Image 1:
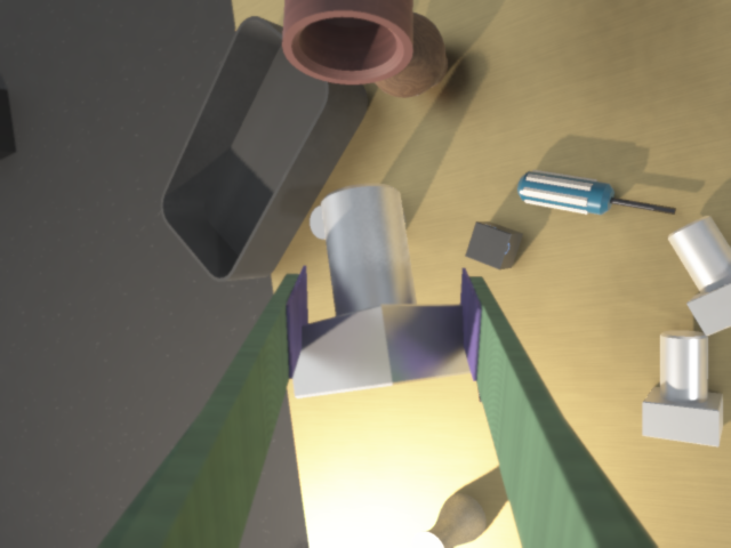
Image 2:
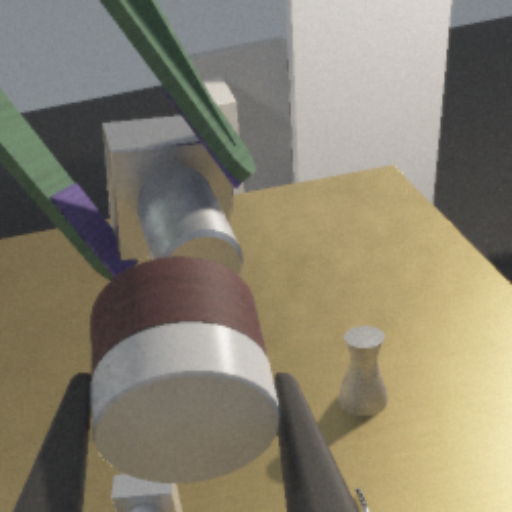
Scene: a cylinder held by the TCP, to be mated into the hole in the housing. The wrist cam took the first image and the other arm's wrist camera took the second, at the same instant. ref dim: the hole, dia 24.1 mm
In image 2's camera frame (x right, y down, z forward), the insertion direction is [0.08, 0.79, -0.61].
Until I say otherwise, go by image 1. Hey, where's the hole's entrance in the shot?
(347, 51)
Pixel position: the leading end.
(360, 195)
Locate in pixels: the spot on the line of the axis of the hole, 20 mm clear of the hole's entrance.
(345, 128)
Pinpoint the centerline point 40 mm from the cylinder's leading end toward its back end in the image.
(381, 345)
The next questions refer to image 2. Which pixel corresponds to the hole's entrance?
(173, 321)
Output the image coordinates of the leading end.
(201, 271)
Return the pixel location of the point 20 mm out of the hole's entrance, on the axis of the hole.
(165, 254)
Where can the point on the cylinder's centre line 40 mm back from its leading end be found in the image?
(169, 190)
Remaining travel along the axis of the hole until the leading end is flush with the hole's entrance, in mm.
31.1 mm
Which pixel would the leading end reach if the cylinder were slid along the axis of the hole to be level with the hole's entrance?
(218, 369)
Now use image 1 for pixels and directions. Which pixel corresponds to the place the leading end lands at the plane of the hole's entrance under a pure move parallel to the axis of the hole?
(362, 87)
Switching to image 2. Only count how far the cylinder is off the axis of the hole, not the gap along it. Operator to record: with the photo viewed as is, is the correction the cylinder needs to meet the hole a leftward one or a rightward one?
Leftward
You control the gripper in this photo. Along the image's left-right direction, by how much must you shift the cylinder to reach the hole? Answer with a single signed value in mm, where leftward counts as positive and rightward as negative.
+7.5 mm
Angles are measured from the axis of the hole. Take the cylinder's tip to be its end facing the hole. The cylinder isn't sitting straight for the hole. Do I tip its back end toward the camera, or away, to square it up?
Toward
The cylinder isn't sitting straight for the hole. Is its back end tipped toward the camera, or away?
Away
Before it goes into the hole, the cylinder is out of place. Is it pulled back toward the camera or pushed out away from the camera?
Pushed out
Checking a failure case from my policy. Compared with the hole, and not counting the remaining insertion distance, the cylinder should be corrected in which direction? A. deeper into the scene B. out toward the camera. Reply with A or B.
B
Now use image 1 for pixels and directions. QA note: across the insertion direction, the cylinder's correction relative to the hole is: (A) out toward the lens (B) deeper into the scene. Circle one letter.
A
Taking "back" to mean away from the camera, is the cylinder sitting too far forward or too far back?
too far back
